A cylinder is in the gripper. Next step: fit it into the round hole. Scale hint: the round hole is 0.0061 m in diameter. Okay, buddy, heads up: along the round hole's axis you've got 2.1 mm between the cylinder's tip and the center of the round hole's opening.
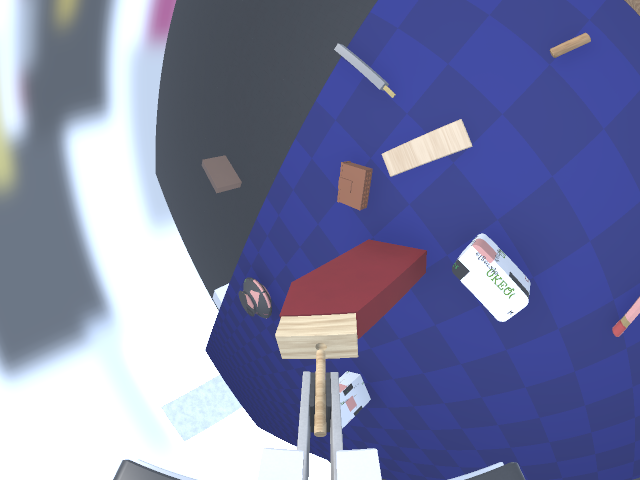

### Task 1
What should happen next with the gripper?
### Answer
Swing the cylinder's rear end 4° left and 2° away from the camera, pivoting on its tip. Shift the cylinder 2.2 mm towards the camera. Then push it straight in.

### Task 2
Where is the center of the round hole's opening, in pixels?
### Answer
(321, 347)

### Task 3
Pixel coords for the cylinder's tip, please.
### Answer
(320, 352)

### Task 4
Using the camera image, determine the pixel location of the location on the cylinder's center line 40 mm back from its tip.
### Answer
(320, 415)

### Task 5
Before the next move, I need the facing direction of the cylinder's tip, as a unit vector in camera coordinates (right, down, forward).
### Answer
[0.01, -0.32, 0.95]

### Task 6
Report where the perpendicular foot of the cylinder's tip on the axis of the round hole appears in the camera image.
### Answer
(320, 349)

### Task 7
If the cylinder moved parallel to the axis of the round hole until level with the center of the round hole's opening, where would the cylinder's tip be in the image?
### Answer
(321, 350)
